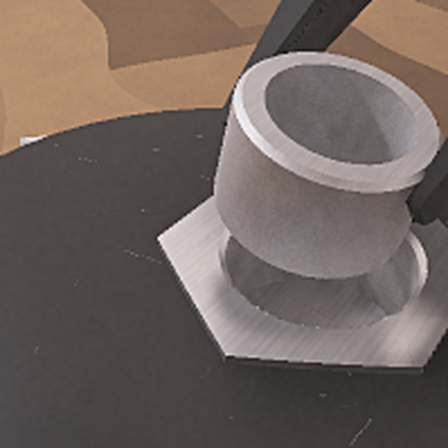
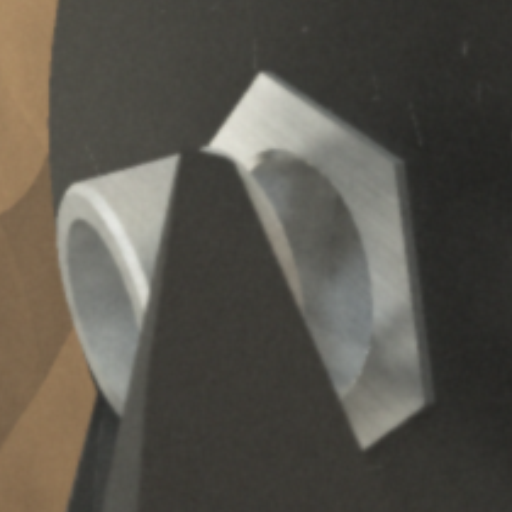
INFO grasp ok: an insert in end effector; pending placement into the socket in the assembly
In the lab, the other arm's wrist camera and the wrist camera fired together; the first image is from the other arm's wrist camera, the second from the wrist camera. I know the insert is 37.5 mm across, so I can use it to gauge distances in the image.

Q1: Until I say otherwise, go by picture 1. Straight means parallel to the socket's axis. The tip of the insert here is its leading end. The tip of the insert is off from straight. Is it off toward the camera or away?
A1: away

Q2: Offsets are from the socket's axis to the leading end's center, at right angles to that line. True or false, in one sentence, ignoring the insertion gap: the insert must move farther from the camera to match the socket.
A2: False, it must not move farther from the camera.

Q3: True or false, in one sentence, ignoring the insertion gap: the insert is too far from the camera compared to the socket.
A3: True, it is too far from the camera.

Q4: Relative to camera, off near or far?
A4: Far

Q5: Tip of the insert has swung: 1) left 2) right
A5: 1

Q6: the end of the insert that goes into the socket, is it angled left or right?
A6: left

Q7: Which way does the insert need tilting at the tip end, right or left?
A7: Right

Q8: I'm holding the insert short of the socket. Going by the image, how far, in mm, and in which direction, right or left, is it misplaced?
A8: 3.8 mm, left
